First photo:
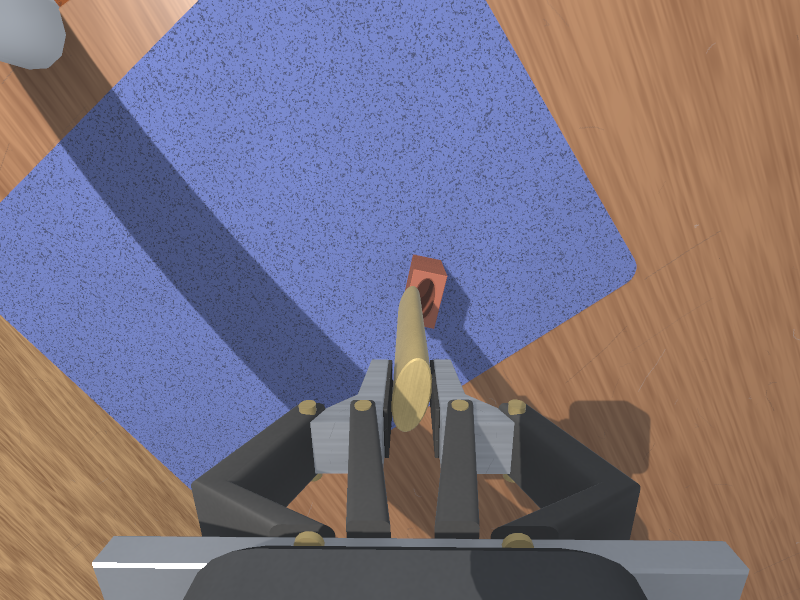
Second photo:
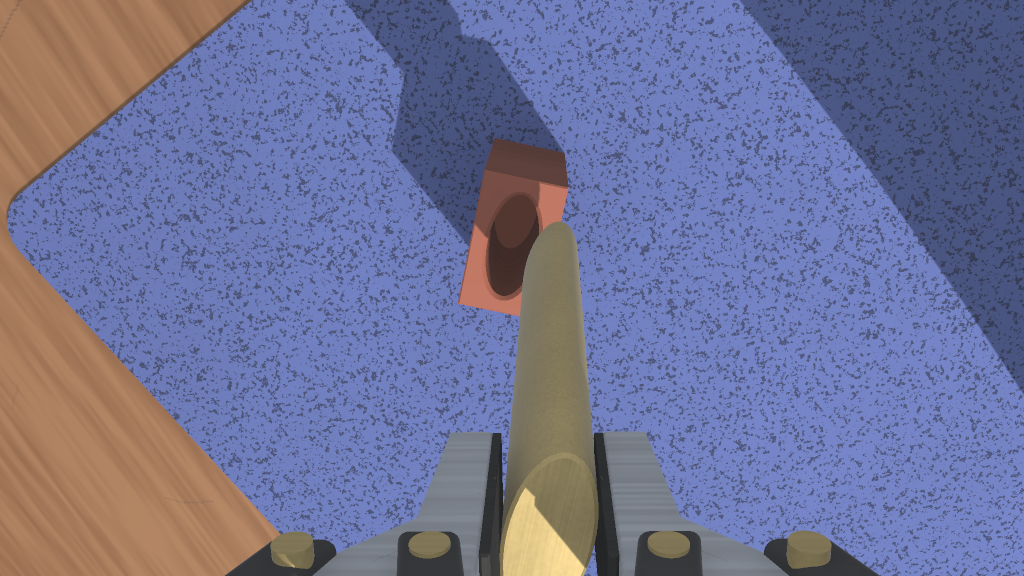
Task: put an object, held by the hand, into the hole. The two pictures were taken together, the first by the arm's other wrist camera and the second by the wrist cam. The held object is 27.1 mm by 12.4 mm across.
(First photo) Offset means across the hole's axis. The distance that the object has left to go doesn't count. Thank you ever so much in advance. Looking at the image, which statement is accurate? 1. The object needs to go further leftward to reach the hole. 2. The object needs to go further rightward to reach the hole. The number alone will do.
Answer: 2

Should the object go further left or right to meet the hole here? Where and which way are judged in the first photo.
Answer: right

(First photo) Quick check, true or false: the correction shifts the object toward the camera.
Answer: False

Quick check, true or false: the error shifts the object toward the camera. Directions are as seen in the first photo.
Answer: True

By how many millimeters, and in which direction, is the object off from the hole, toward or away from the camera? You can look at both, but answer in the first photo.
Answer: 2.0 mm toward the camera

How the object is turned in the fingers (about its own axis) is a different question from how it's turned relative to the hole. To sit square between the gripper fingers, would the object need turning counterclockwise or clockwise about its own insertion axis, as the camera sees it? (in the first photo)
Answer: Counterclockwise

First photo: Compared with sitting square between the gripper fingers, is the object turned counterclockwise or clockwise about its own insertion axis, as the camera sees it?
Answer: Clockwise

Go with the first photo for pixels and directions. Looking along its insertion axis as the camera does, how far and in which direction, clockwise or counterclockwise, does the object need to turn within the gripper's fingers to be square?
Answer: It needs to turn 11.7° counterclockwise in the fingers.

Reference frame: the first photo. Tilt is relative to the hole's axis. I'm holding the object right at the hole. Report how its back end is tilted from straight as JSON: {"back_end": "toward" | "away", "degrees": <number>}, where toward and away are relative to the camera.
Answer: {"back_end": "toward", "degrees": 2.5}

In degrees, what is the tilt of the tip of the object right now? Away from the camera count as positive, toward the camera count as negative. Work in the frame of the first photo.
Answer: +2.5°

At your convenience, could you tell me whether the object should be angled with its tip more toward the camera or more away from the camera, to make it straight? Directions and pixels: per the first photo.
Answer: Toward
